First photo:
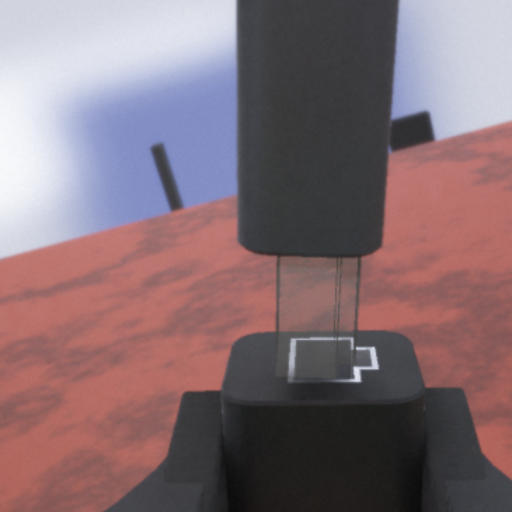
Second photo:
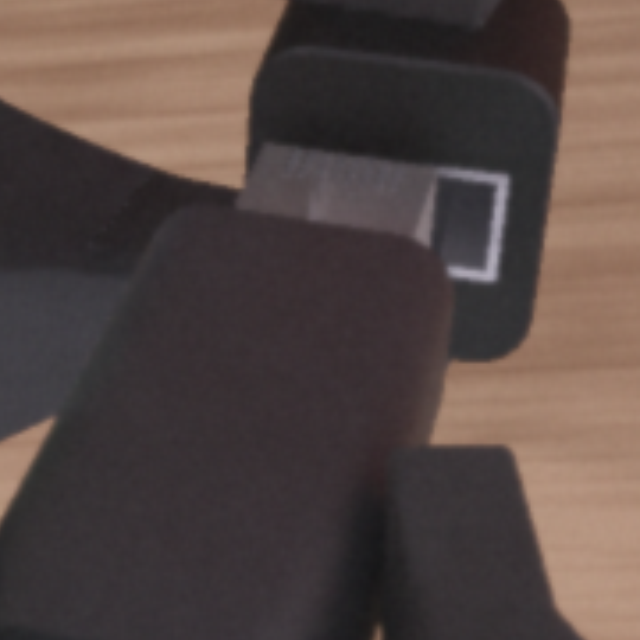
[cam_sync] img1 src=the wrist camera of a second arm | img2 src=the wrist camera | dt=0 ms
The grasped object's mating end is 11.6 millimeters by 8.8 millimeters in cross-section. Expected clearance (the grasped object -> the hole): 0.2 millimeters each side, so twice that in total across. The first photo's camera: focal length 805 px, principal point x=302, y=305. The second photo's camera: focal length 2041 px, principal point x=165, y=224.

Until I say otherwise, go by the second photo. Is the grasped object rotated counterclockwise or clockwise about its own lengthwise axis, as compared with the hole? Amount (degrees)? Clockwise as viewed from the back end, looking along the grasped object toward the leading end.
0 deg
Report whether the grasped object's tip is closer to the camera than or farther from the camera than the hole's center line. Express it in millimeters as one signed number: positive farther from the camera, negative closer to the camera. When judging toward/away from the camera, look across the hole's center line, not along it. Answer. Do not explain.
-1.5
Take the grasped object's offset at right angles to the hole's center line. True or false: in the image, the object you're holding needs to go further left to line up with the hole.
False
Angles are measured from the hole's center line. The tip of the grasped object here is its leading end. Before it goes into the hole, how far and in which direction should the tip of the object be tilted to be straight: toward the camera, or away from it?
3° away from the camera
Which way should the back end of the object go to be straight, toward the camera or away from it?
Toward the camera, by 3°.
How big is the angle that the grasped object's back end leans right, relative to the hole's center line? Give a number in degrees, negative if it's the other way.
-3
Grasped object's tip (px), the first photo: x=305, y=355
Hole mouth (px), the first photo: x=323, y=359
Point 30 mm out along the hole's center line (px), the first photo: x=319, y=102
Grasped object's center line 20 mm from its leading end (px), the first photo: x=311, y=184
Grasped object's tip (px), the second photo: x=348, y=197
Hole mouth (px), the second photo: x=404, y=216
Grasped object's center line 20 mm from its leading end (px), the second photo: x=282, y=361
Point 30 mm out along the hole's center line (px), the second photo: x=345, y=463
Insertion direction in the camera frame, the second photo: [0.21, -0.46, 0.86]
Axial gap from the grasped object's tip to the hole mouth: 2.1 mm
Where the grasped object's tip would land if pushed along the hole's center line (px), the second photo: x=352, y=182
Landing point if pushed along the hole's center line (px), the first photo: x=306, y=372
